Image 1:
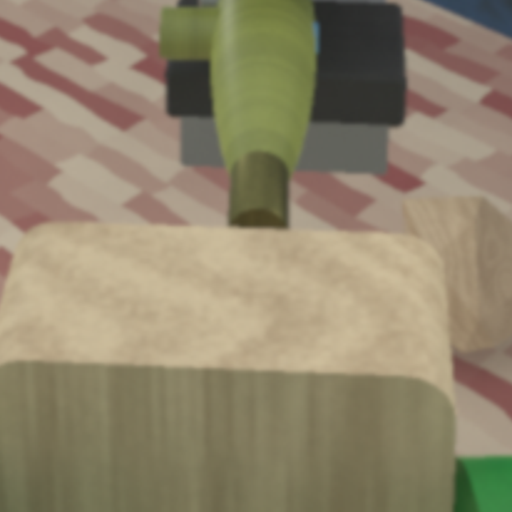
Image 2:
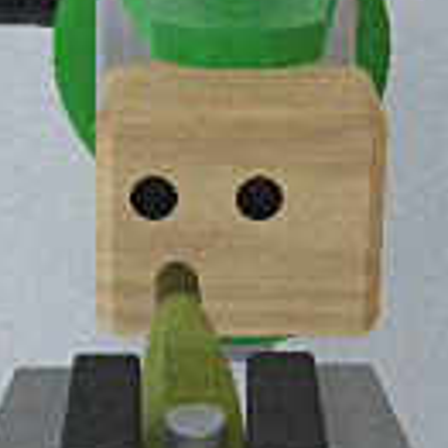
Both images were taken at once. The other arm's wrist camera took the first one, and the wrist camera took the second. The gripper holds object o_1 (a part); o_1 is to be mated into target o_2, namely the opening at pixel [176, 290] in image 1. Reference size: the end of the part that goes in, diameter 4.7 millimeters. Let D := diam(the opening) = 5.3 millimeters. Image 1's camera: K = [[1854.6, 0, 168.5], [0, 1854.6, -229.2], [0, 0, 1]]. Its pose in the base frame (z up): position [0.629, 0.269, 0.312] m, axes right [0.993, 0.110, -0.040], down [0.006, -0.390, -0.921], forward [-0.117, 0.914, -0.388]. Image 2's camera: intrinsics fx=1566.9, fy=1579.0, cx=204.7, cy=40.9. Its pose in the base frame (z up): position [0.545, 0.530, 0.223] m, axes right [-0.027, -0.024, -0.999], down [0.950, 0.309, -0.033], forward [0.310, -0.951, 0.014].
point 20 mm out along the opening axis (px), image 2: (149, 276)
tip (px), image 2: (176, 281)
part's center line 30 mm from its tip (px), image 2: (190, 423)
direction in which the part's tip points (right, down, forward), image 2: [-0.06, -0.26, 0.96]
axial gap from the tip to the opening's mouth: 10.5 mm
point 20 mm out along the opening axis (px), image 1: (198, 131)
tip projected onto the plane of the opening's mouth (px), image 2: (177, 240)

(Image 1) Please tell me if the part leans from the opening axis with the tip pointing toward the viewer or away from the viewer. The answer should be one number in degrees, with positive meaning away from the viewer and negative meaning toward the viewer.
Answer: -2.8

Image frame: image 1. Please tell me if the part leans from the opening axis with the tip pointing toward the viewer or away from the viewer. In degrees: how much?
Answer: toward, 2.8°
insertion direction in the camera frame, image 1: [-0.09, 0.36, -0.93]
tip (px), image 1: (258, 234)
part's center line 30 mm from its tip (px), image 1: (263, 48)

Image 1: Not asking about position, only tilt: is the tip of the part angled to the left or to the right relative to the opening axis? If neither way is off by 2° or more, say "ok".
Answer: ok

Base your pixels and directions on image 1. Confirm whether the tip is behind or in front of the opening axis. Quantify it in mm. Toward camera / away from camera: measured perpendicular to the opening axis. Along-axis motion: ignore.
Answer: behind, 2.1 mm

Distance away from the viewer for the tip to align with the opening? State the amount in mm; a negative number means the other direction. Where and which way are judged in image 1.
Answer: -2.1
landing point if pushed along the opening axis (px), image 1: (251, 325)
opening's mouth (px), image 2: (153, 197)

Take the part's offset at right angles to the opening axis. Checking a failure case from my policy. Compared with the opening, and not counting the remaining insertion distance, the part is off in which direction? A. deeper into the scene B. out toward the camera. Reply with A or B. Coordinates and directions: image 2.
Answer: A

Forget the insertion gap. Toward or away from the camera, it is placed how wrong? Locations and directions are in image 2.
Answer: Too far away from the camera

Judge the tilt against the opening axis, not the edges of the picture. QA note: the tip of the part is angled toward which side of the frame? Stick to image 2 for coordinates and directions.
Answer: Left

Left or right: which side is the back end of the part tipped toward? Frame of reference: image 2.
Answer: Right
